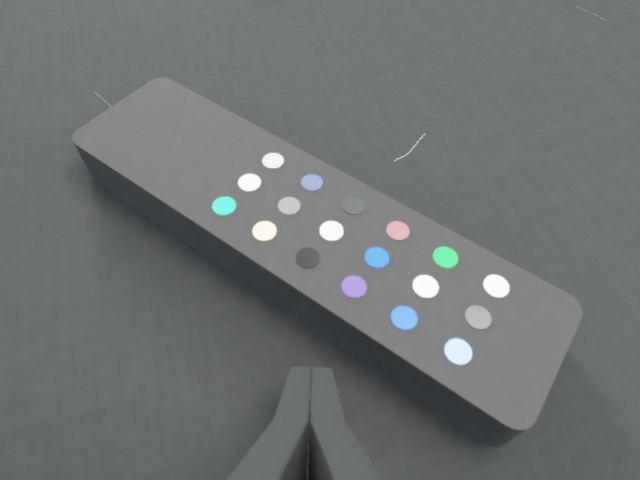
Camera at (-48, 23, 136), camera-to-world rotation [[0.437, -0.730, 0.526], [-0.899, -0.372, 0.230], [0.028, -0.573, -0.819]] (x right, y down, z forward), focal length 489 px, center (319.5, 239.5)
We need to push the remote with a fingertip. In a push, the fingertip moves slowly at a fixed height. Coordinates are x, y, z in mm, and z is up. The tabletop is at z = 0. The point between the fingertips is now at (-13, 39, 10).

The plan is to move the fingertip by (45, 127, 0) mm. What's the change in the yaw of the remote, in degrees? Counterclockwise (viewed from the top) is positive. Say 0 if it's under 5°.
0

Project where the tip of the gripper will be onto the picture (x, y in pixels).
(52, 131)

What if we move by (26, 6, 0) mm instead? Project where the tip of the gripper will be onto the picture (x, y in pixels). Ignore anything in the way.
(331, 306)

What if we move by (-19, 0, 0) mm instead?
(273, 470)

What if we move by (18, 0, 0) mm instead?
(338, 340)
